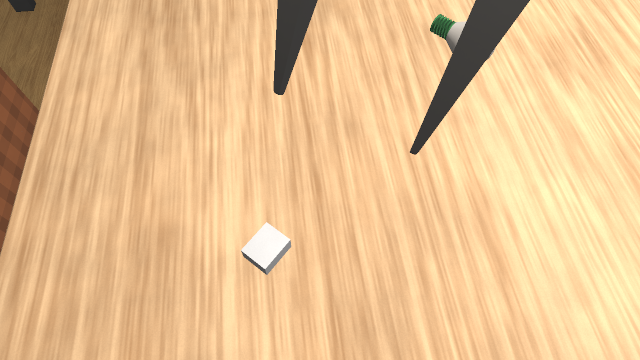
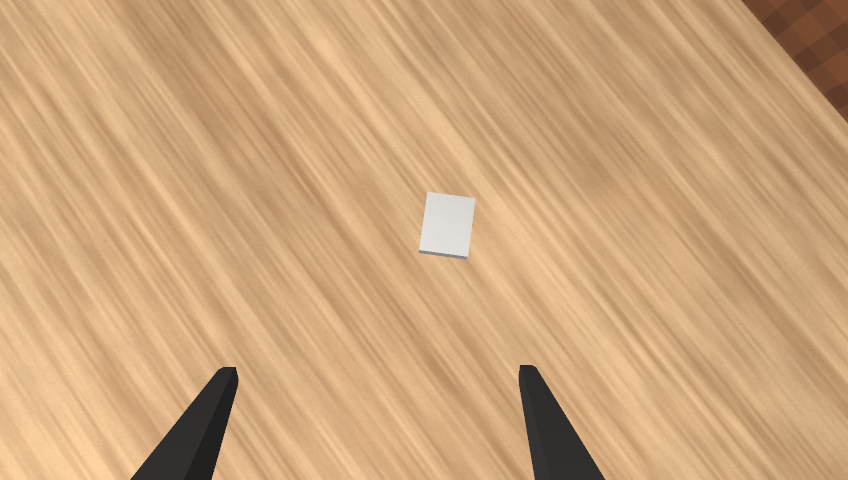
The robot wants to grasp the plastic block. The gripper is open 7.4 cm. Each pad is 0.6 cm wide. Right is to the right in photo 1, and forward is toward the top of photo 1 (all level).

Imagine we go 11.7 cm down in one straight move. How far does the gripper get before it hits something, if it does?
About 9.3 cm
